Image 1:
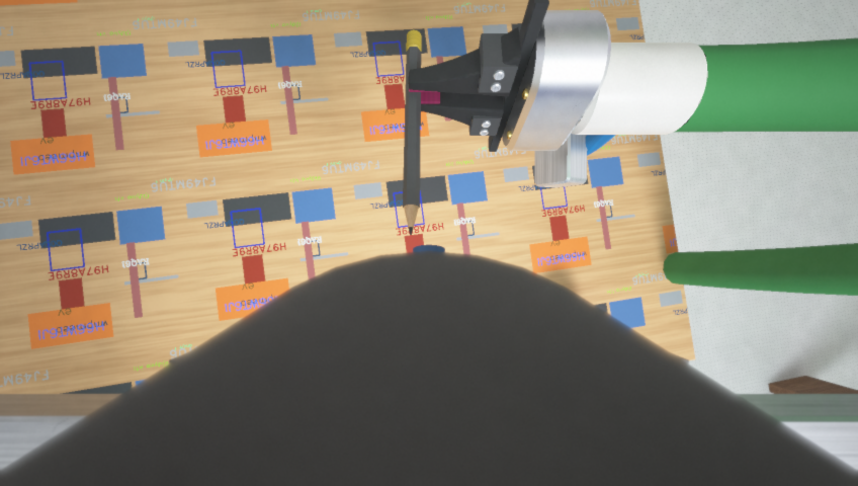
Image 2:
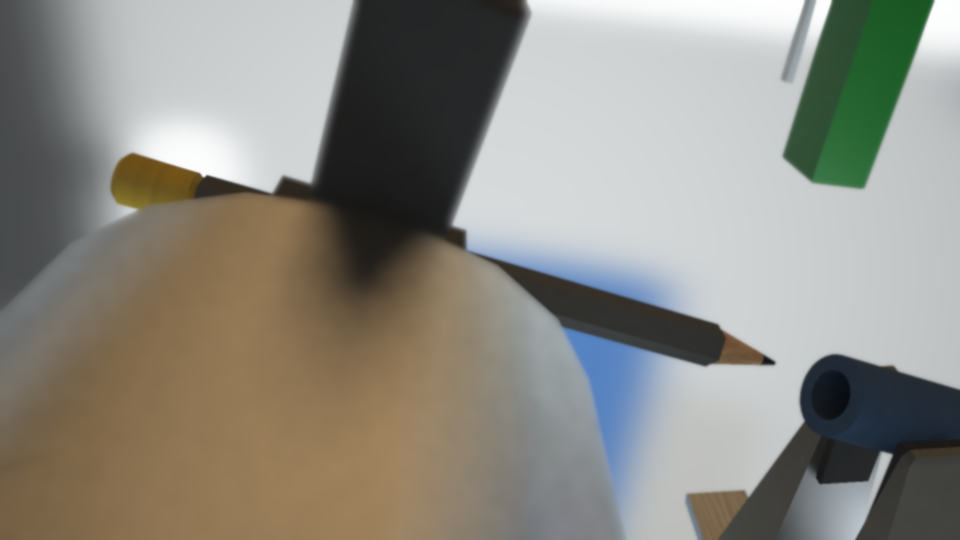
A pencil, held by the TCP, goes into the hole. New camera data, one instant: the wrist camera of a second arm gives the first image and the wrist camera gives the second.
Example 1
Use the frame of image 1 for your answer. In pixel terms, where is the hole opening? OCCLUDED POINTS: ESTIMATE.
(429, 249)

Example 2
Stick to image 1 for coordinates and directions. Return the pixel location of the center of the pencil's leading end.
(410, 234)

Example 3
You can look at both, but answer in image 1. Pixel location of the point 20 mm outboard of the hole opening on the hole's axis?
(429, 211)

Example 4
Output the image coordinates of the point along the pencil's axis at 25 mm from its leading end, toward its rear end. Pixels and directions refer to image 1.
(411, 188)

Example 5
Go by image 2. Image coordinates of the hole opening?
(830, 394)

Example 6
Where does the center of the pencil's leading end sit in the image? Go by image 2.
(774, 363)

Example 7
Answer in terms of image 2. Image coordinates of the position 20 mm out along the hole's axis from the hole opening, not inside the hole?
(738, 369)

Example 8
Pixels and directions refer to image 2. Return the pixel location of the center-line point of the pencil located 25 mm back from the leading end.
(663, 331)

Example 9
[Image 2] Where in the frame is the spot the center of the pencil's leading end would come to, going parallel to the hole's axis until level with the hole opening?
(802, 371)

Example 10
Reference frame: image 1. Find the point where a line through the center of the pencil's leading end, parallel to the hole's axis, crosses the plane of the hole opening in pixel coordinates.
(410, 247)

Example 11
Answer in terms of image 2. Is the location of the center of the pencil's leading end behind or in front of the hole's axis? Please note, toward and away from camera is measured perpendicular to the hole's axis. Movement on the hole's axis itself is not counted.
Behind

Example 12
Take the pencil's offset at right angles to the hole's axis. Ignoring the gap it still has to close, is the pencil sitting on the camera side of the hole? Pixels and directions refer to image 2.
No
